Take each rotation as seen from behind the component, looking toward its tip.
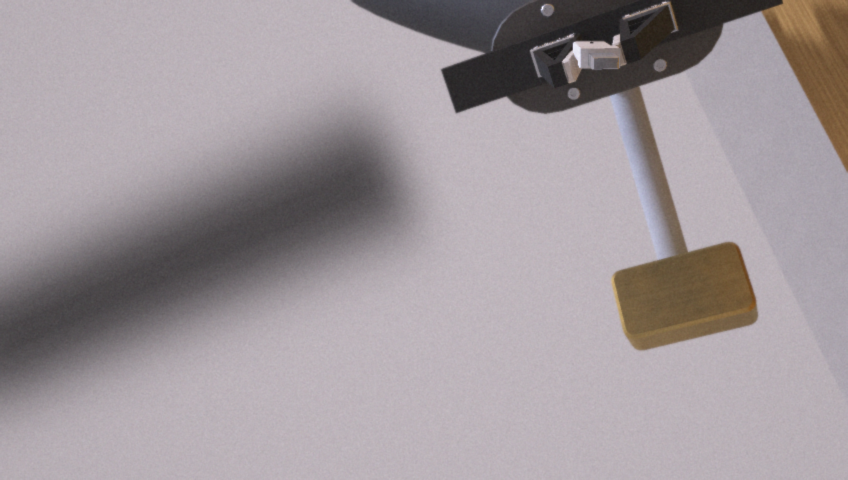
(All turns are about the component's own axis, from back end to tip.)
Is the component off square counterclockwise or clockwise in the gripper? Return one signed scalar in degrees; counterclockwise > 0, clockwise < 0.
19
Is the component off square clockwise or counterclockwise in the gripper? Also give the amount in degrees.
counterclockwise, 19 deg
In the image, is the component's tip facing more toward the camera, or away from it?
toward
